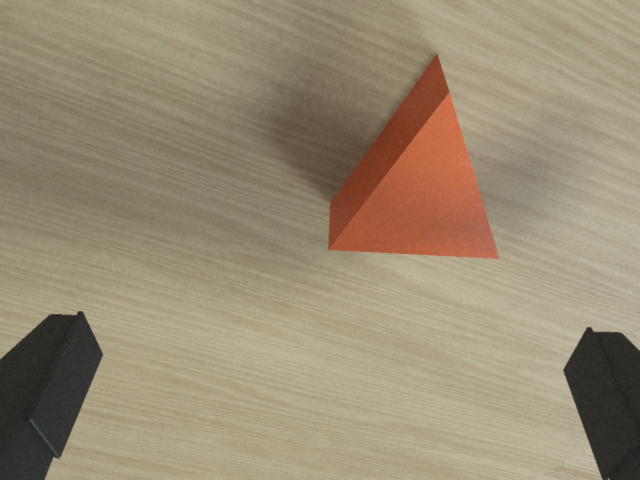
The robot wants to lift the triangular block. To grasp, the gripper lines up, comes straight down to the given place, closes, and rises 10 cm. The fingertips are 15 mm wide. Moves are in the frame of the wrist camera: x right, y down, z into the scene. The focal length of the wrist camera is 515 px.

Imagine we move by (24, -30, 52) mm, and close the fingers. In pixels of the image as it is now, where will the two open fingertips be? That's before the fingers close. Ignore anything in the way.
(245, 207) and (570, 215)

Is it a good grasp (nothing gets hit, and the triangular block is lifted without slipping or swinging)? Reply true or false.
true

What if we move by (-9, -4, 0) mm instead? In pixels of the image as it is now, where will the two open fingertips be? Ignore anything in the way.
(49, 312) and (528, 327)

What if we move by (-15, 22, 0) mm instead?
(21, 437) and (499, 455)

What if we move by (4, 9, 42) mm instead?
(169, 338) and (515, 349)

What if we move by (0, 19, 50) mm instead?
(165, 363) and (492, 374)
